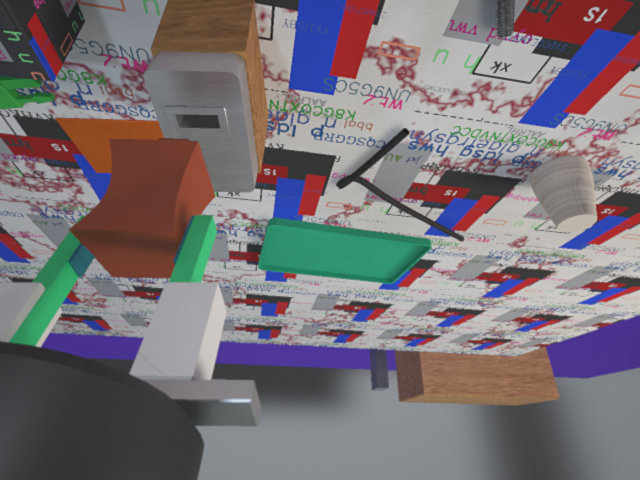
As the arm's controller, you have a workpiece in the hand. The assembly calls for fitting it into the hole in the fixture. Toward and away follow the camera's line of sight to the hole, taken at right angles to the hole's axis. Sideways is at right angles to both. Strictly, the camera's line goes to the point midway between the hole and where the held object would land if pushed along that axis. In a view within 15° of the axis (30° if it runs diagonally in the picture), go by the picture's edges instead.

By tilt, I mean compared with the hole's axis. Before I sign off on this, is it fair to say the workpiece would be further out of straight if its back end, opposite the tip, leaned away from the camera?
Yes
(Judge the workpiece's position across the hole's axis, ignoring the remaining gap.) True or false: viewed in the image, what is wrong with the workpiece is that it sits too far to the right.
False
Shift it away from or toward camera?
Away
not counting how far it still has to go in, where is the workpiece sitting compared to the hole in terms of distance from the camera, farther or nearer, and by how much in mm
nearer, 2.4 mm
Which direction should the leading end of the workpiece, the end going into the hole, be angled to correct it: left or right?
right
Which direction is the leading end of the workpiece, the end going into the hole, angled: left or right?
left
